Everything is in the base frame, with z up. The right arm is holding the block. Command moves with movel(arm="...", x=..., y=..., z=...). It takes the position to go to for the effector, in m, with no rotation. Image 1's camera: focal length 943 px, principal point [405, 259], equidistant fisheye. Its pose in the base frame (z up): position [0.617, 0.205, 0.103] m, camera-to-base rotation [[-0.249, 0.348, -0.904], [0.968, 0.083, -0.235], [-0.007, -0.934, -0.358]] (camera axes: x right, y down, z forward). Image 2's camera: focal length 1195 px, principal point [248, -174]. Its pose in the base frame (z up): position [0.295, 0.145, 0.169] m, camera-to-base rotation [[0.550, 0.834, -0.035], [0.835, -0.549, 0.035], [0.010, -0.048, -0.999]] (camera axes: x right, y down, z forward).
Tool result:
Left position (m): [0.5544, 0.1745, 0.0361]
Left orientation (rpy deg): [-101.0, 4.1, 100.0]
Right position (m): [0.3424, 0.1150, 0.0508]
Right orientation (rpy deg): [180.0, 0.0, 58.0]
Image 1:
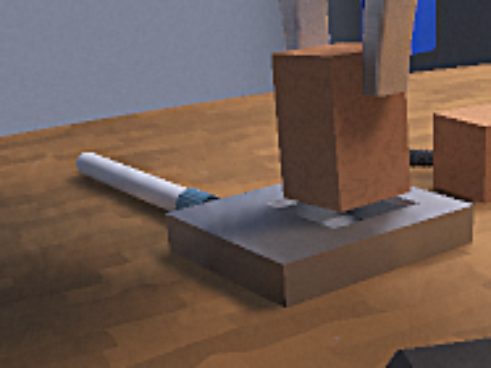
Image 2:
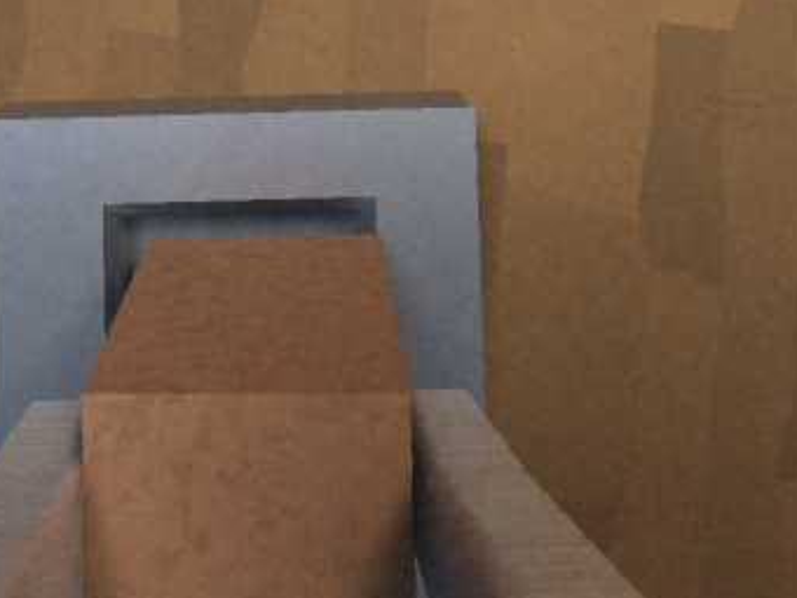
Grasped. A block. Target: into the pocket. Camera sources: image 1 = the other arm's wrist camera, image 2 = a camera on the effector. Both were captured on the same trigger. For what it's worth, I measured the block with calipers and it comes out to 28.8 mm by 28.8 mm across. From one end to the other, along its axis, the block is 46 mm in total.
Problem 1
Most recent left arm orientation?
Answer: [-101.0, 4.1, 100.0]
